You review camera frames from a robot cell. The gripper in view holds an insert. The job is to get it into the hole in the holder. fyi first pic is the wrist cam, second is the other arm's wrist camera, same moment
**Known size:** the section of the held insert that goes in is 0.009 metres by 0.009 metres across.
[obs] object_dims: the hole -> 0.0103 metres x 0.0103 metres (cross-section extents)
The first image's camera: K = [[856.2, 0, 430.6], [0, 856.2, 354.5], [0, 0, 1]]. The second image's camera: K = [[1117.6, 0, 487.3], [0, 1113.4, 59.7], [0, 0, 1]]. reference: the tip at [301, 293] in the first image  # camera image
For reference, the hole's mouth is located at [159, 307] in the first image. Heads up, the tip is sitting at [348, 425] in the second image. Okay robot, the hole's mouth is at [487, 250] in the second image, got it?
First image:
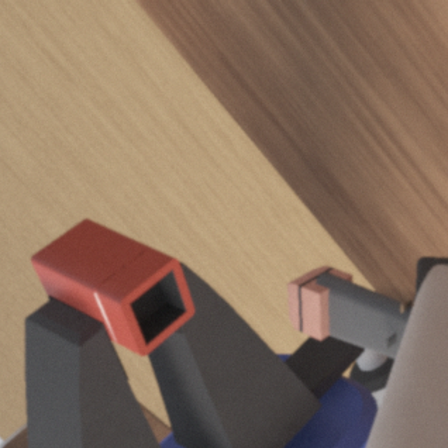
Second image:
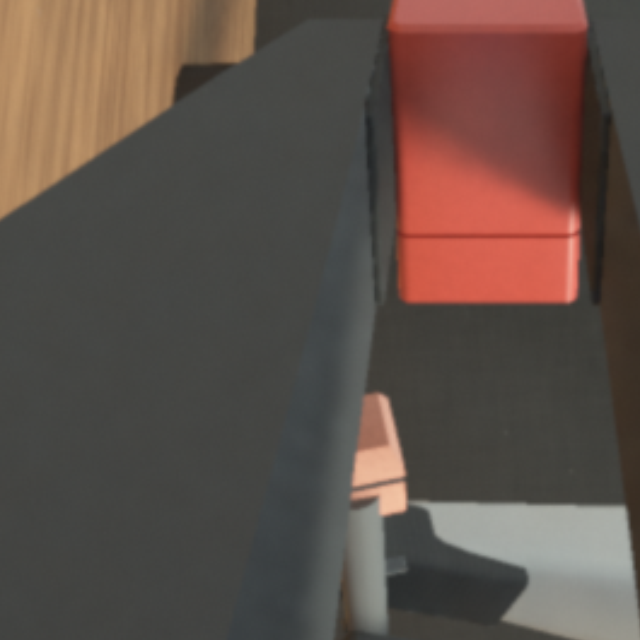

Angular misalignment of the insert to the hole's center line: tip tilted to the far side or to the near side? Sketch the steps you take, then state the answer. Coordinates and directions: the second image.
Tip at [348, 425]
30 mm back along its center line: [365, 619]
If it were straight, that would be at [363, 636]
The difference has a component of 15.9 px to the far side
At about 8.09 px/mm, that's 15.9 / 8.09 = 2.0 mm
Its back end leans asin(2.0 / 30) = 4° that way, so its tip points to the near side
Answer: Near side

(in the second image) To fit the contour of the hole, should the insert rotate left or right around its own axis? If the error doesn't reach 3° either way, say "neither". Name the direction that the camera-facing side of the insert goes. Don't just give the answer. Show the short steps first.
Across its tip, its midline runs from [312, 432] to [383, 418]
Matched to the hole, that would run from [312, 425] to [384, 425]
So it's rolled about 14° right
Answer: Left

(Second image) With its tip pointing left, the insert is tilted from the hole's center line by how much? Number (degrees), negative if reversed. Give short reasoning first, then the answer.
Tip at [348, 425]
30 mm back along its center line: [365, 619]
If it were straight, that would be at [363, 636]
The difference has a component of 2.0 px right
At about 9.24 px/mm, that's 2.0 / 9.24 = 0.2 mm
Its back end leans asin(0.2 / 30) = 0° that way
Answer: 0

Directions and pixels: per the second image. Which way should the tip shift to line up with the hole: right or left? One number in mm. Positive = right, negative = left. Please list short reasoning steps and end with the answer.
Tip at [348, 425], hole at [487, 250]
Gap along the axis ≈ 23.0 mm
Pushed straight in, it lands at [334, 227]
Its miss has a component of 152.5 px left
Scale that way ≈ 11.58 px/mm
Offset = 152.5 / 11.58 = 13.2 mm
Answer: 13.2

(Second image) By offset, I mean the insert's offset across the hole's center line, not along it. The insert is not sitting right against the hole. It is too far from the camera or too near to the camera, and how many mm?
Too far from the camera, by 4.7 mm.
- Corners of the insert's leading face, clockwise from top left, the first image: [287, 283], [313, 269], [314, 303], [289, 318]
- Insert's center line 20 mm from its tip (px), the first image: [392, 328]
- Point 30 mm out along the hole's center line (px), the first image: [286, 370]
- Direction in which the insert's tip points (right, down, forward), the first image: [-0.84, -0.33, 0.44]
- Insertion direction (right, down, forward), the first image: [-0.84, -0.37, 0.39]
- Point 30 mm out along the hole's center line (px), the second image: [487, 507]
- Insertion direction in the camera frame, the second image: [0.00, -0.90, -0.43]
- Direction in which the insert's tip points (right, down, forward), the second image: [0.00, -0.87, -0.49]
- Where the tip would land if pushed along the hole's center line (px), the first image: [205, 251]
